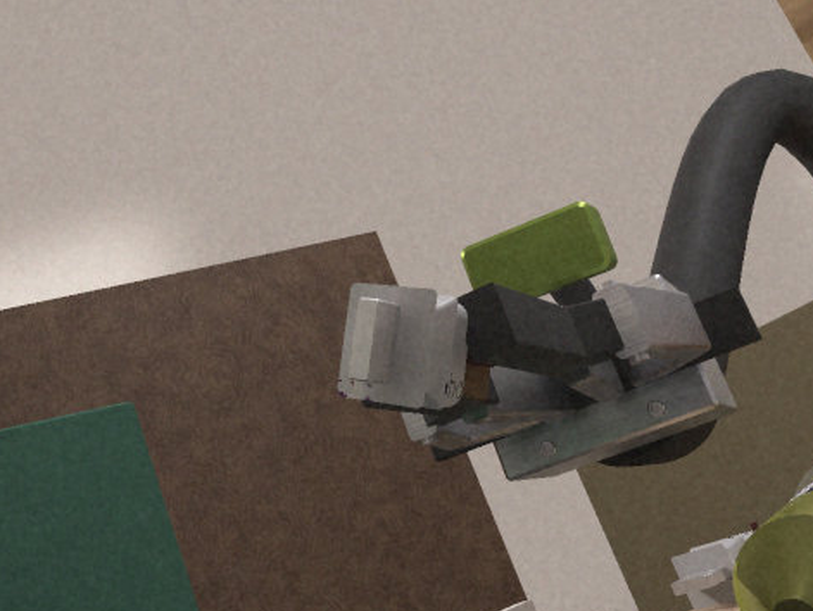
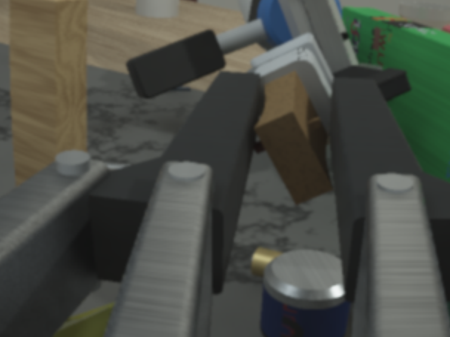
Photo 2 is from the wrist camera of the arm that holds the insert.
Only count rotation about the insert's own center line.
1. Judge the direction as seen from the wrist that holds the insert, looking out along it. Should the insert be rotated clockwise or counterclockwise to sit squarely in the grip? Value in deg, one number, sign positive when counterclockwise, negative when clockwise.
-29
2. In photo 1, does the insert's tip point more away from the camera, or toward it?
toward
